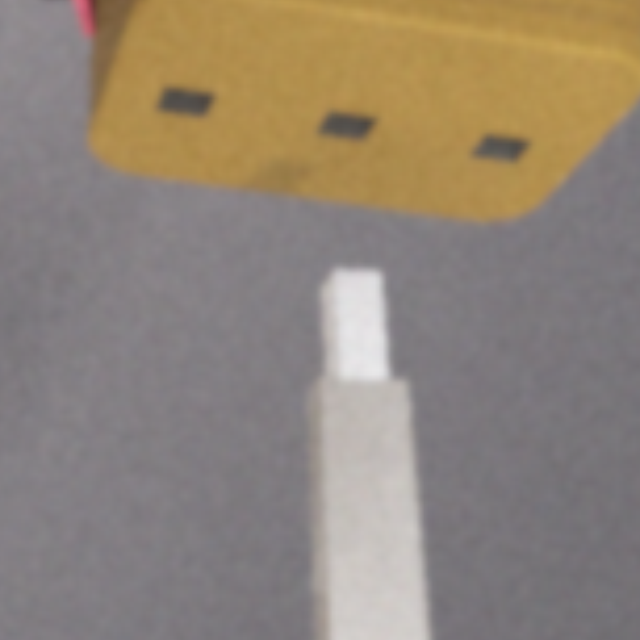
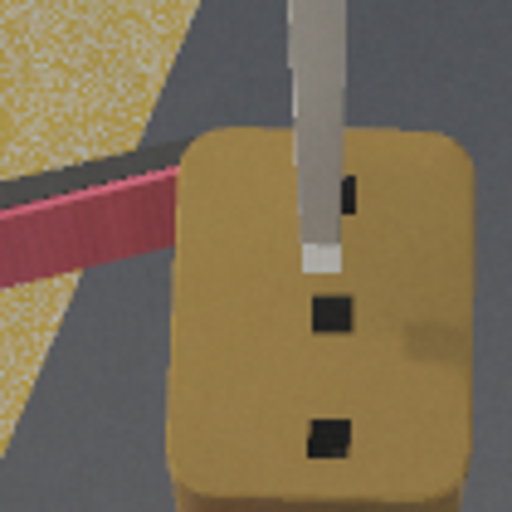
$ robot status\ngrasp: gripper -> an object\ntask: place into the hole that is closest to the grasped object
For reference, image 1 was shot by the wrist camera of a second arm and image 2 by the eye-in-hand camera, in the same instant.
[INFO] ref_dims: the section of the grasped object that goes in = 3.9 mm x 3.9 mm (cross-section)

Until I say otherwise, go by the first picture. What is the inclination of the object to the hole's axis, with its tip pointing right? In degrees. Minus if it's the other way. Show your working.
Tip at (350, 280)
20 mm back along its center line: (364, 508)
If it were straight, that would be at (347, 508)
The difference has a component of 16.9 px right
At about 11.97 px/mm, that's 16.9 / 11.97 = 1.4 mm
Its tail end leans asin(1.4 / 20) = 4° that way, so its tip points left
Answer: -4
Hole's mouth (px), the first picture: (346, 126)
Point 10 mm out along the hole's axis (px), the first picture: (345, 235)
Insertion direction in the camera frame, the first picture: [0.02, -0.99, 0.14]
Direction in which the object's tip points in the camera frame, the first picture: [-0.05, -0.99, 0.13]
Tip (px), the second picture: (321, 256)
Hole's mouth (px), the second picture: (332, 314)
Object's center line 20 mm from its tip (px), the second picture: (320, 152)
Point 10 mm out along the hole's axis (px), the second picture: (333, 276)
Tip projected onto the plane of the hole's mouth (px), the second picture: (320, 312)
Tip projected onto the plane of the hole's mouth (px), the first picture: (353, 119)

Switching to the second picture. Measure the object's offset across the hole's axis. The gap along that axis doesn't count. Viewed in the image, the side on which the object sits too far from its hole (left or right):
Left

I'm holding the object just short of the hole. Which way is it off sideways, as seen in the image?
Left.
